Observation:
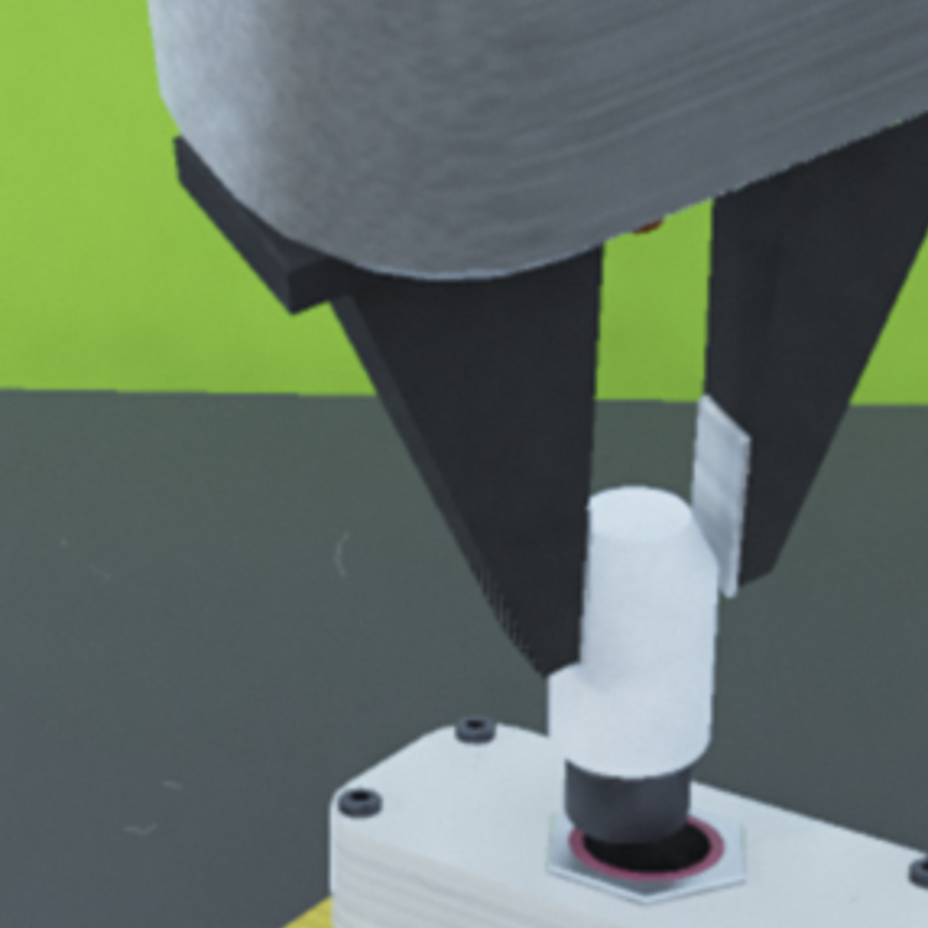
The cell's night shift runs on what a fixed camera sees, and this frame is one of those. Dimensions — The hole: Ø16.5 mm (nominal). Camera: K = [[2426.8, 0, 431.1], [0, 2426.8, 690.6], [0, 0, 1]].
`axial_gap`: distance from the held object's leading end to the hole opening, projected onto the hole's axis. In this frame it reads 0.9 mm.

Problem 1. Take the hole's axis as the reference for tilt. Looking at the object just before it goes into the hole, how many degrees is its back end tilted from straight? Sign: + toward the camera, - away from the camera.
+8°
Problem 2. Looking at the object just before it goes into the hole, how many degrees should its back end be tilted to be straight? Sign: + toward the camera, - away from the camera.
-8°
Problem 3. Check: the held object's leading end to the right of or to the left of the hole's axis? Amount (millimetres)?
2.7 mm left
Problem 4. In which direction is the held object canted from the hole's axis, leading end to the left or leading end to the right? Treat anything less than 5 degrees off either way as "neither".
neither
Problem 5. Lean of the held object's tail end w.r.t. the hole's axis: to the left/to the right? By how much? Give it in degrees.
1 degree left
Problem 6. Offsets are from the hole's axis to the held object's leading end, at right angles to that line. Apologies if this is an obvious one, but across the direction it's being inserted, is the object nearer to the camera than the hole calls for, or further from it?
further
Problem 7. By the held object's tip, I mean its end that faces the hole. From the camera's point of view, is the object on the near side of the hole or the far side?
The far side.
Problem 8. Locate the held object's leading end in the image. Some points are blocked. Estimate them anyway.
(626, 821)
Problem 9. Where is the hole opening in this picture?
(646, 842)
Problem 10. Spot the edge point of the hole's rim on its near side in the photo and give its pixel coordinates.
(645, 874)
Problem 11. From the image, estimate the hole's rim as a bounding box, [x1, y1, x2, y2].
[581, 812, 711, 874]
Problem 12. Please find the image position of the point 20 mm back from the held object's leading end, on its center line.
(630, 690)
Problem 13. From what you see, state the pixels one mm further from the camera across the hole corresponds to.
3.8
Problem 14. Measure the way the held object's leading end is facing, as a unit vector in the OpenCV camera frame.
[0.02, 0.84, 0.54]
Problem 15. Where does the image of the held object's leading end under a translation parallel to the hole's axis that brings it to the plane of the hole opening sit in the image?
(626, 828)
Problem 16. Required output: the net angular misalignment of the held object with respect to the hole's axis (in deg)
8
